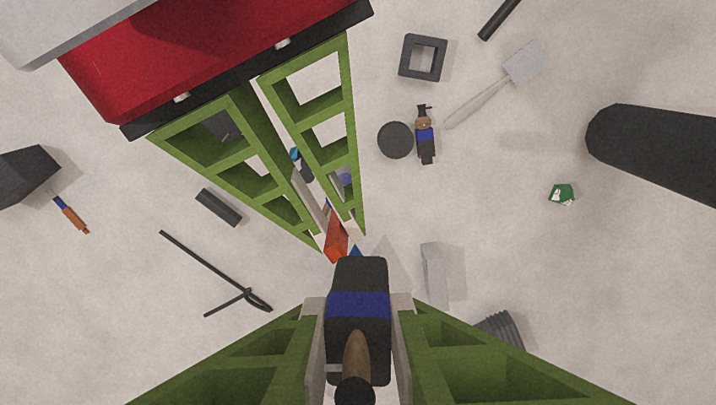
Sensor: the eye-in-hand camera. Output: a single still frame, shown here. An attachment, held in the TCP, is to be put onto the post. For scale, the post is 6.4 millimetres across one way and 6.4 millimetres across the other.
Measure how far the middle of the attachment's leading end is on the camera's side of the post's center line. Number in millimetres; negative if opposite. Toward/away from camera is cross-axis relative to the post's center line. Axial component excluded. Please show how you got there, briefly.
Leading end at [363, 271], post at [334, 255]
Gap along the axis ≈ 20.3 mm
Pushed straight on, it lands at [363, 242]
Its miss has a component of 14.7 px nearer to the camera
Scale that way ≈ 2.63 px/mm
Offset = 14.7 / 2.63 = 5.6 mm
=> +5.6
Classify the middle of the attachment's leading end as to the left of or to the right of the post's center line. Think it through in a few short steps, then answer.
Leading end at [363, 271], post at [334, 255]
Gap along the axis ≈ 20.3 mm
Pushed straight on, it lands at [363, 242]
Its miss has a component of 27.3 px to the right
Scale that way ≈ 2.92 px/mm
Offset = 27.3 / 2.92 = 9.3 mm
=> right
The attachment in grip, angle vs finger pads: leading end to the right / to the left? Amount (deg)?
3° right
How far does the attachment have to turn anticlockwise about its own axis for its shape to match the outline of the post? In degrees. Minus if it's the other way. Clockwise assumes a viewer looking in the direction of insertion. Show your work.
Across its leading end, its midline runs from [345, 271] to [381, 271]
Matched to the post, that would run from [348, 280] to [378, 263]
So it's rolled about 33° clockwise
=> +33
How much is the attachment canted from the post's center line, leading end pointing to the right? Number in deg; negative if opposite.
+2
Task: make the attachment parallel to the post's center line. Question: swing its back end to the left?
no
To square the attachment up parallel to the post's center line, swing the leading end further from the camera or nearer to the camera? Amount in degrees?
2° nearer
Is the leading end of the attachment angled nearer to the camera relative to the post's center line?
no
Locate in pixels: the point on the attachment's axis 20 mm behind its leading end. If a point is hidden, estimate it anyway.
[360, 308]
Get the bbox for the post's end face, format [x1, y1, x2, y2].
[325, 246, 344, 263]
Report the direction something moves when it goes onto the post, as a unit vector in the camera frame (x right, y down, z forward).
[0.01, -0.34, 0.94]
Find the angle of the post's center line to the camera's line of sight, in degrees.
27
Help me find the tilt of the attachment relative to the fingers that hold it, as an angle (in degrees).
8
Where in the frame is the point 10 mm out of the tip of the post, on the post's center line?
[332, 269]
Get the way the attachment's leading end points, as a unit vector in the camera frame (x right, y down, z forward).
[0.04, -0.30, 0.95]
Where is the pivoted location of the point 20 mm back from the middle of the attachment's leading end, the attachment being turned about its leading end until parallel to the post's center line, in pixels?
[363, 311]
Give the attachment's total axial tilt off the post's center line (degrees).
3
